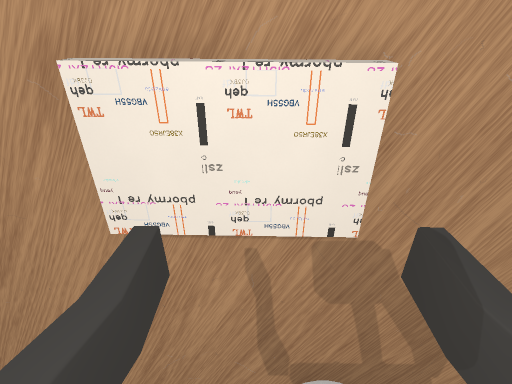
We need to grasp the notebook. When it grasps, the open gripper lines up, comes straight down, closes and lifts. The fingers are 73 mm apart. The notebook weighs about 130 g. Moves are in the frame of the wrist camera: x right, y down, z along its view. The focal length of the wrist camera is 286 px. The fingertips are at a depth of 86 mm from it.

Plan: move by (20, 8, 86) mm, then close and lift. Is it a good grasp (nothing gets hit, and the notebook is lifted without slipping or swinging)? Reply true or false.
false
